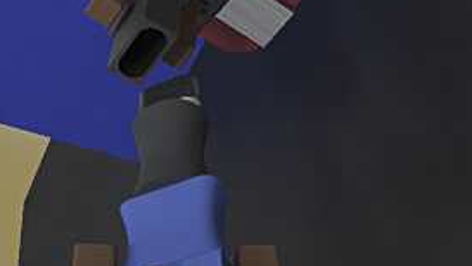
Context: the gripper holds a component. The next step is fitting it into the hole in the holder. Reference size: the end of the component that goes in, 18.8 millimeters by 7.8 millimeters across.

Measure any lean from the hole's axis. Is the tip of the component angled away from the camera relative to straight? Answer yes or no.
yes

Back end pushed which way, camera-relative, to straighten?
Away from the camera.

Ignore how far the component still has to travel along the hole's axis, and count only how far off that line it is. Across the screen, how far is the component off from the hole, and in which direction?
9.3 mm to the right

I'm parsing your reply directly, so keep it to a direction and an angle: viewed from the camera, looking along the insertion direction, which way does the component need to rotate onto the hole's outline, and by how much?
counterclockwise 34°

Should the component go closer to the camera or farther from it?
Closer

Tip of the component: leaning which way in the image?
Left

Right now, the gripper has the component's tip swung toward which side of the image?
Left
